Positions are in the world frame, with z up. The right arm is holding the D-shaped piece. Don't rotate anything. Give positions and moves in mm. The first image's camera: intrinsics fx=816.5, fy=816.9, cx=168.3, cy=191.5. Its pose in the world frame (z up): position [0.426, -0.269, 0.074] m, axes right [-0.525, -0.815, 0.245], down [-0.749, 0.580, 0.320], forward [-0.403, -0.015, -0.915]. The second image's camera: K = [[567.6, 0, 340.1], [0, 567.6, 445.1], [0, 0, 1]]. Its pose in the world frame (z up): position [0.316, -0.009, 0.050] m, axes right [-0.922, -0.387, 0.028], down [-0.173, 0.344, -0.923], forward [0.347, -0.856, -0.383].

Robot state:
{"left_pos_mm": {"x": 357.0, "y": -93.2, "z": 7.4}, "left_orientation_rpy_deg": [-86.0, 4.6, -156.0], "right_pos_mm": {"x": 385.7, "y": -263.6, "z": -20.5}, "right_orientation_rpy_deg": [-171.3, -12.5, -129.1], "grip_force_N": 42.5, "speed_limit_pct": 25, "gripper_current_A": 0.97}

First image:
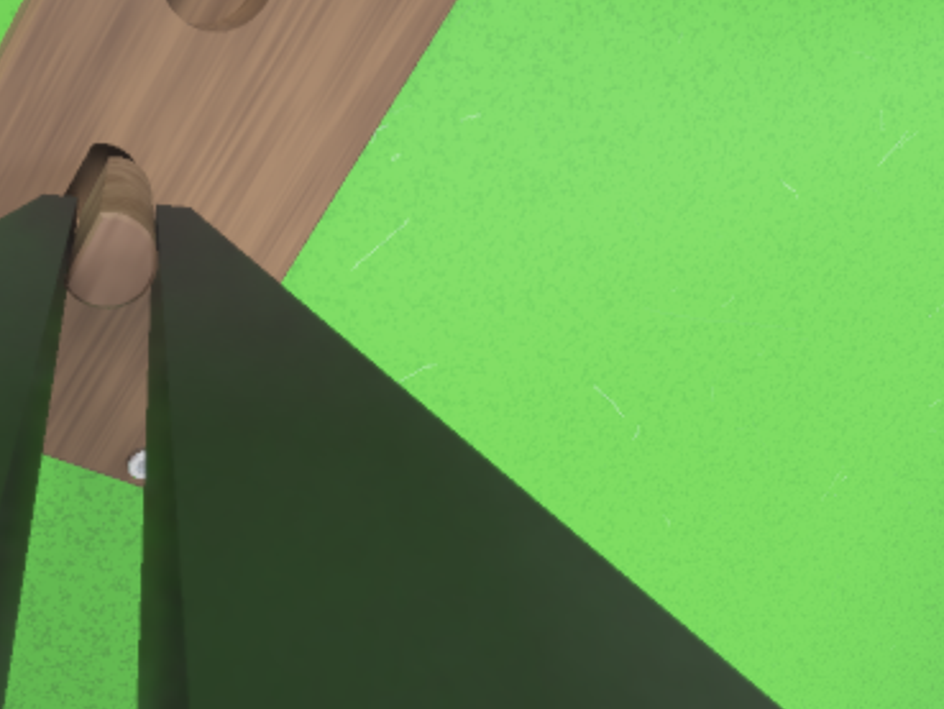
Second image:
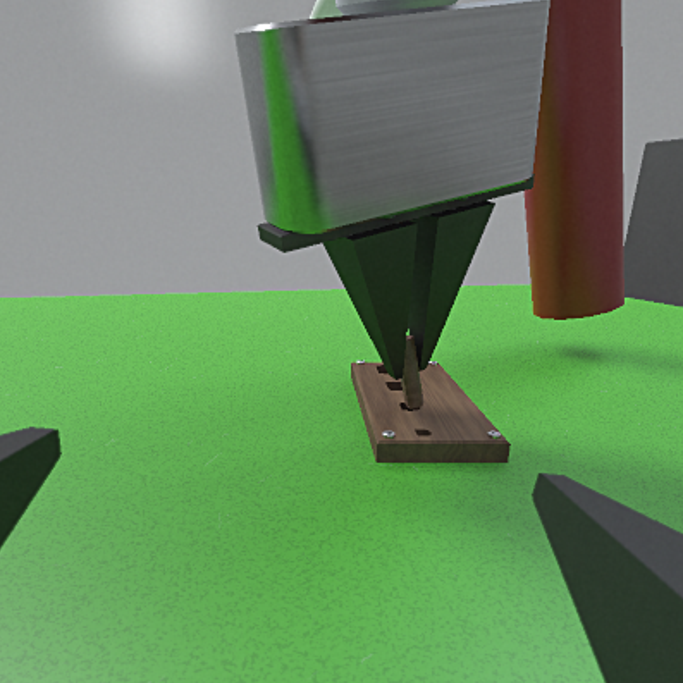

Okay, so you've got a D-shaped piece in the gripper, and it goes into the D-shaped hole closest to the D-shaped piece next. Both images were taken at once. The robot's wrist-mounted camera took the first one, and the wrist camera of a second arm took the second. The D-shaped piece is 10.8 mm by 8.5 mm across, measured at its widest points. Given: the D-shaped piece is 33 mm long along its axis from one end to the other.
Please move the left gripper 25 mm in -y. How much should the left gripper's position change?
{"x": 0.0, "y": -25.0, "z": 0.0}

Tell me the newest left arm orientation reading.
[-86.0, 4.6, -156.0]

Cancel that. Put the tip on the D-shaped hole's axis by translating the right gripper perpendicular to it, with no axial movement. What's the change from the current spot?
{"x": 2.3, "y": 1.1, "z": 0.0}
